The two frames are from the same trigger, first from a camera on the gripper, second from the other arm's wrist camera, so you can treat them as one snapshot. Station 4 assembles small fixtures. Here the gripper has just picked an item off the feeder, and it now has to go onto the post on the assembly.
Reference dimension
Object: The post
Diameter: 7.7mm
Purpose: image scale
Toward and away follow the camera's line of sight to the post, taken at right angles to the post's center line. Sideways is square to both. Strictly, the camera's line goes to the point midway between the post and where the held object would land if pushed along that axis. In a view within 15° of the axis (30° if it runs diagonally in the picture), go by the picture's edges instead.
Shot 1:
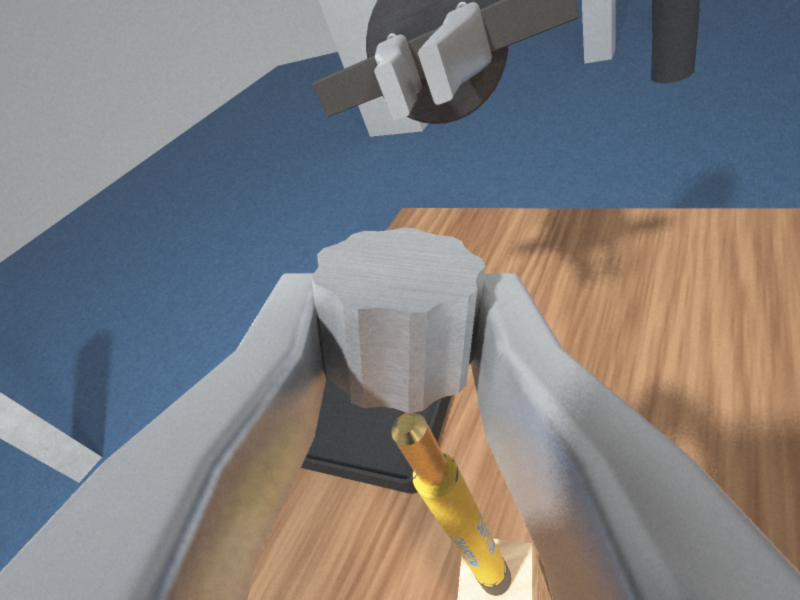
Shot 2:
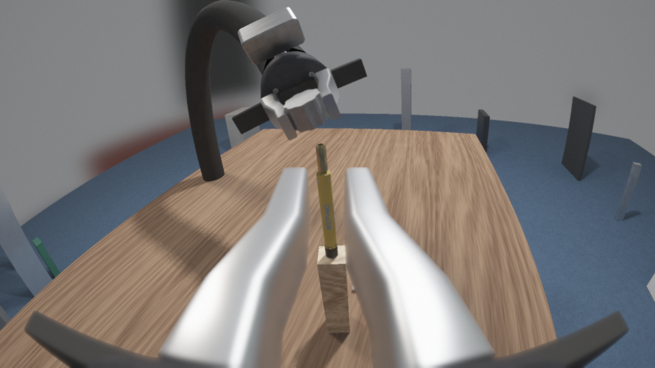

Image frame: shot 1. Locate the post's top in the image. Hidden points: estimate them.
[406, 423]
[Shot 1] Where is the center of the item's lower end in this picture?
[398, 357]
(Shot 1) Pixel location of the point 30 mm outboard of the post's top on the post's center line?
[350, 327]
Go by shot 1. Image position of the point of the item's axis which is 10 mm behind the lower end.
[398, 311]
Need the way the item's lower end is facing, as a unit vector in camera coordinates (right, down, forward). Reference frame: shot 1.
[0.00, 0.83, 0.55]
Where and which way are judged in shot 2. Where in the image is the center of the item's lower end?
[312, 121]
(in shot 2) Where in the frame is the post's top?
[320, 144]
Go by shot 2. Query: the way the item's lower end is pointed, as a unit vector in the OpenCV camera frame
[0.36, 0.72, 0.59]
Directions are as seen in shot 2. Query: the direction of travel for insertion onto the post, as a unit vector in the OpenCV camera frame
[0.09, 0.89, 0.45]
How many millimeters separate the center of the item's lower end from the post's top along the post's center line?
18.4 mm
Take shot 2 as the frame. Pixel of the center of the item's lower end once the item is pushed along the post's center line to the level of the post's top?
[314, 146]
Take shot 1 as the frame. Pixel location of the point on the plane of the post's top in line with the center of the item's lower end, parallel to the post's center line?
[426, 412]
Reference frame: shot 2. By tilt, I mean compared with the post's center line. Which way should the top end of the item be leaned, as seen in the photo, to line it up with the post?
Right
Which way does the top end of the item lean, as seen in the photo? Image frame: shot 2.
Left
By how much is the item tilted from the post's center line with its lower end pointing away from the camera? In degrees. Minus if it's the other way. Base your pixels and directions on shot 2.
11
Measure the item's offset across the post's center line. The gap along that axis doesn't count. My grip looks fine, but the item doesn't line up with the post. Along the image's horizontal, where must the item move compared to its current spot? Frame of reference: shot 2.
To the right of it.
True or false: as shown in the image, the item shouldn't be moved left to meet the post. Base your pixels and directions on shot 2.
True
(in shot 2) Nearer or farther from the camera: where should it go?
farther
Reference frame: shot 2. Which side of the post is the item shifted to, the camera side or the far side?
The camera side, 2.3 mm.
